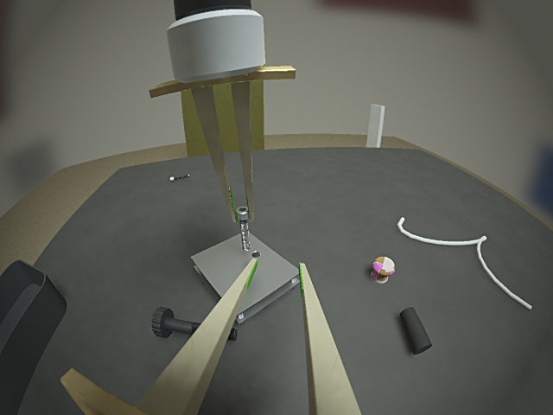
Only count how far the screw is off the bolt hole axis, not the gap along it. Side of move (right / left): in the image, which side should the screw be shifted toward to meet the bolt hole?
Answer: Right
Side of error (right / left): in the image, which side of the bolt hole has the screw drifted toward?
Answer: Left
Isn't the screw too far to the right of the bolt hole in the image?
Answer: No
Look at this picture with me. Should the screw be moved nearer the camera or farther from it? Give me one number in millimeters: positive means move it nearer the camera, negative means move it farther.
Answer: -2.8 mm
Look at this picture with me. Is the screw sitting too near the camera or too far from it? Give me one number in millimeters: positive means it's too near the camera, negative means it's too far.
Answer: +2.8 mm
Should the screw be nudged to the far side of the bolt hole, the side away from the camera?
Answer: Yes
